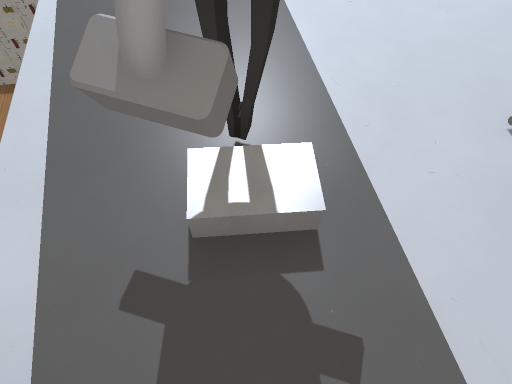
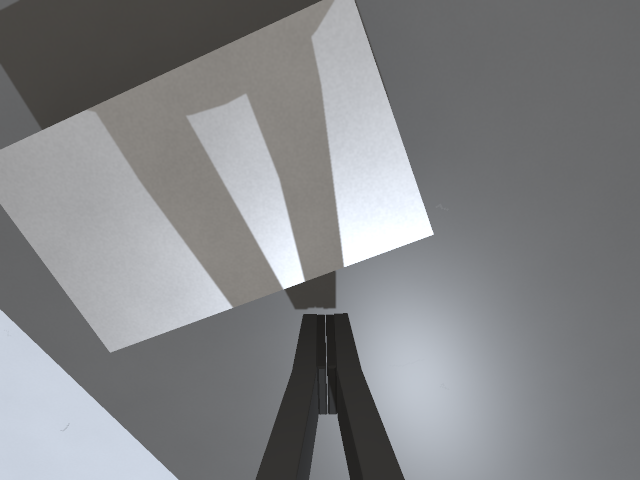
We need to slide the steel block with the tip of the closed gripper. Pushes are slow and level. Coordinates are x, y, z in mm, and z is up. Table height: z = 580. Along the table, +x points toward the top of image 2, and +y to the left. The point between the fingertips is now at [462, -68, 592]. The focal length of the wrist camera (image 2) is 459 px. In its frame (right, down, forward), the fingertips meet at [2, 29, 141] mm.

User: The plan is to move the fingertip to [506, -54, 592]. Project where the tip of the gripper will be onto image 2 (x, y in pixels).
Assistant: [272, 201]

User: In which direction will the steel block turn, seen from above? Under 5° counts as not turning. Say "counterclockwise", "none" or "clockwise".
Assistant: counterclockwise
